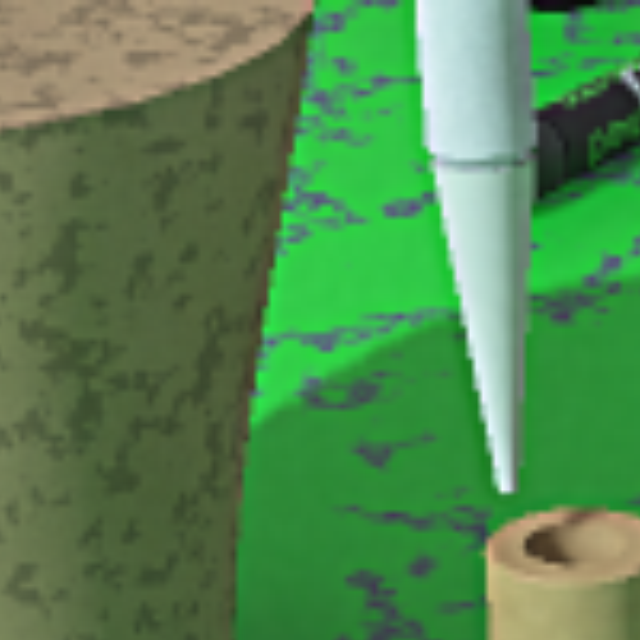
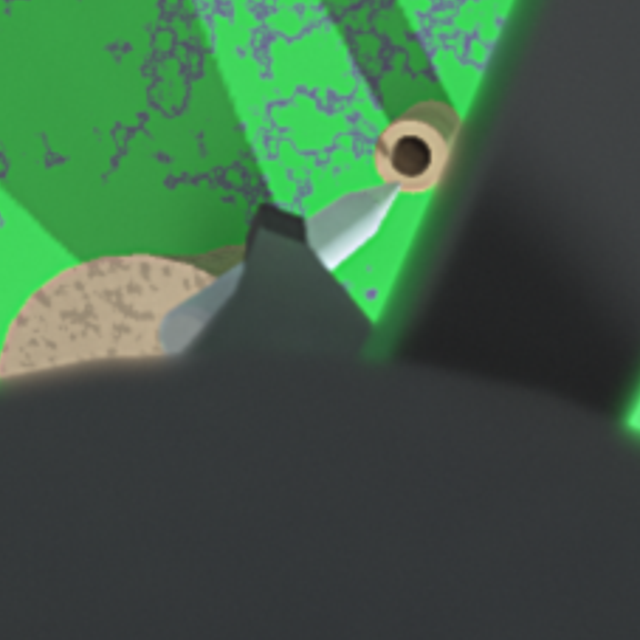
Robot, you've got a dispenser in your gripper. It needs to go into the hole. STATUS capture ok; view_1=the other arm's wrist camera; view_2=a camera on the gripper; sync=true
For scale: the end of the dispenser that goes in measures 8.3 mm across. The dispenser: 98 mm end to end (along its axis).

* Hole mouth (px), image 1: (575, 543)
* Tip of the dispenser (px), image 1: (509, 489)
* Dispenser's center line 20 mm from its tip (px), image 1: (489, 243)
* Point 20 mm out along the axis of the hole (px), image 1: (563, 307)
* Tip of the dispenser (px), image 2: (397, 184)
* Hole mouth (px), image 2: (410, 156)
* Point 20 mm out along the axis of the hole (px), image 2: (392, 174)
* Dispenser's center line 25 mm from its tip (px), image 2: (360, 212)
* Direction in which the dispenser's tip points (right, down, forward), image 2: [0.36, -0.11, 0.93]
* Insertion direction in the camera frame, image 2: [0.28, -0.11, 0.96]
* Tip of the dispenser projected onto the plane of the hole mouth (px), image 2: (401, 180)
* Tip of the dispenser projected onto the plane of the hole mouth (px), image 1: (512, 539)
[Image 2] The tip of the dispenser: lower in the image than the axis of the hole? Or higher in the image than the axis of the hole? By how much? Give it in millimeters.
5.2 mm lower
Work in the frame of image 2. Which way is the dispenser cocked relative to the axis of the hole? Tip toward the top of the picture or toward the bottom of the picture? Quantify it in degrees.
1° up
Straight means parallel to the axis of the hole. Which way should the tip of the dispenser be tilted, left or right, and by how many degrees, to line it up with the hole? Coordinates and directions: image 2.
Left, 5 degrees
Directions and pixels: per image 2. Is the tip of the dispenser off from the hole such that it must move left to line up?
No
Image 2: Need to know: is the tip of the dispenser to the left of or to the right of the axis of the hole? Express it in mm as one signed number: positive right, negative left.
-1.8
